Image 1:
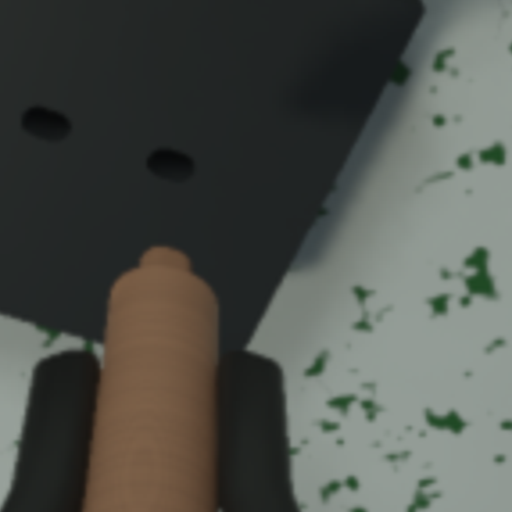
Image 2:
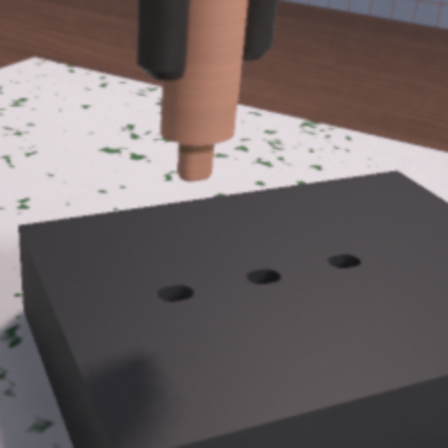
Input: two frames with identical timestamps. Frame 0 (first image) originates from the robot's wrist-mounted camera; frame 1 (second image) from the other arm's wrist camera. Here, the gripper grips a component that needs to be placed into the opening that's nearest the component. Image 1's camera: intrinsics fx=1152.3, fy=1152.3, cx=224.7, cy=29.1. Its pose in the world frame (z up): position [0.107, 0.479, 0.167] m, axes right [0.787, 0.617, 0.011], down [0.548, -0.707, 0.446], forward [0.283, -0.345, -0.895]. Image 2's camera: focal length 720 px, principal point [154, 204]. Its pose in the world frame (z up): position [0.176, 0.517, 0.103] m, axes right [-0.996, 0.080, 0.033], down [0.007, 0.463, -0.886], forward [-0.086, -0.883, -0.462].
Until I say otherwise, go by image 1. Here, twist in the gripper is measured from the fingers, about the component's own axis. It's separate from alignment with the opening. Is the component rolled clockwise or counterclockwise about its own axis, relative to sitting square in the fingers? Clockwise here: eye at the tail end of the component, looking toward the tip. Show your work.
Across its tip, its midline runs from [146, 253] to [187, 266]
Square in the fingers, that would run from [145, 259] to [188, 260]
So it's rolled about 21° clockwise
So: Clockwise

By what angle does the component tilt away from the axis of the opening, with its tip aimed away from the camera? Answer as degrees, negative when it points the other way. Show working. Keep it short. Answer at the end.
If it were straight, the component would be seen about 38° from end-on
It's seen about 38° from end-on
Its tail end leans 38 - 38 = 0°
So: 0

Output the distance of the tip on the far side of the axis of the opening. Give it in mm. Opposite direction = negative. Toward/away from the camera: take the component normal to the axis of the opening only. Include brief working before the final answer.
Image 1: tip at [166, 260], opening at [171, 165]
Image 2: tip at [194, 176], opening at [175, 293]
Let g be the gap along the axis, d the offset away from image 1's camera, and s the offset to the right in image 1
s ≈ 0.1 mm
In image 1 it looks 11.8 mm out along the axis: 0.55 g + 0.84 d = 11.8
In image 2 it looks 20.4 mm out along the axis: 0.82 g + 0.42 d - 0.38 s = 20.4
Solving: g = 26.7 mm, d = -3.4 mm
So: -3.4

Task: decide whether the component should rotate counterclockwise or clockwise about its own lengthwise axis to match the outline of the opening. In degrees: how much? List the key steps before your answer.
Across its tip, its midline runs from [146, 253] to [187, 266]
Matched to the opening, that would run from [146, 253] to [187, 266]
So it's rolled about 0°
So: 0°

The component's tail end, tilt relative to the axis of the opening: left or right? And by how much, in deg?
0°
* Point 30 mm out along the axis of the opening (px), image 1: [163, 299]
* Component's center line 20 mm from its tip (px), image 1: [159, 373]
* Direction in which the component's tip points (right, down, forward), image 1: [-0.01, -0.44, 0.90]
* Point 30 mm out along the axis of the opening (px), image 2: [183, 151]
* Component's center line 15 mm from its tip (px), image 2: [200, 94]
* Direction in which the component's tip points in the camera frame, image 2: [-0.04, 0.89, 0.46]
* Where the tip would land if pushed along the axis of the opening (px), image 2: [186, 301]
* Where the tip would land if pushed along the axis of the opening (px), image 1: [173, 146]
